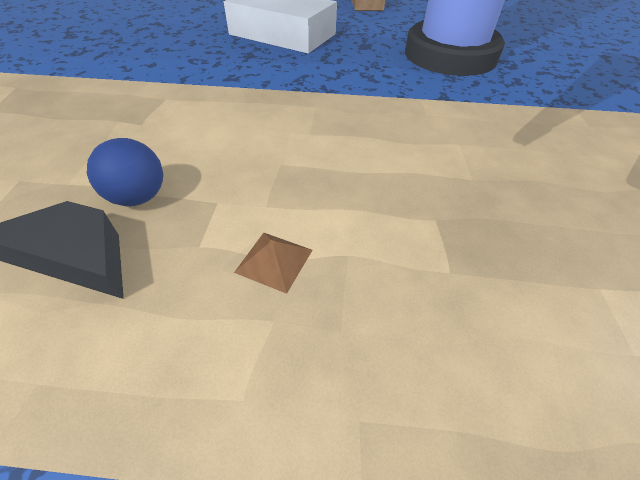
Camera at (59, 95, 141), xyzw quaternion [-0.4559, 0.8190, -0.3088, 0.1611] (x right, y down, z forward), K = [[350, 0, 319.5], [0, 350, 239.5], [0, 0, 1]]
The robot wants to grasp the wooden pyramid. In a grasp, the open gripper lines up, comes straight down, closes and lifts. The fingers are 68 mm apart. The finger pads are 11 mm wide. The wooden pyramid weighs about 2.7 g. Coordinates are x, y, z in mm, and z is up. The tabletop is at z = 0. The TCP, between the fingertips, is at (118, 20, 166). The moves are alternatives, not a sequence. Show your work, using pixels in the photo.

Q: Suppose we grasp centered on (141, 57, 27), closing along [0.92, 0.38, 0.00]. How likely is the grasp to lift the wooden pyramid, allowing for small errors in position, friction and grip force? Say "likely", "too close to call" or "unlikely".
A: Open fingertips: (227, 220) and (356, 297)
Their height above the table: 27 mm
Way in: clear.
Between the pads: nothing. They close 16 mm short of it.
Answer: unlikely

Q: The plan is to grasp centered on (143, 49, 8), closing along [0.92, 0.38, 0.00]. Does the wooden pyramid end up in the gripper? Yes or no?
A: Open fingertips: (249, 238) and (366, 308)
Their height above the table: 8 mm
Way in: clear.
The fingers overlap it by 6 mm from their tips.
They meet a corner or a slope.
That's too steep for friction to hold.
Answer: No
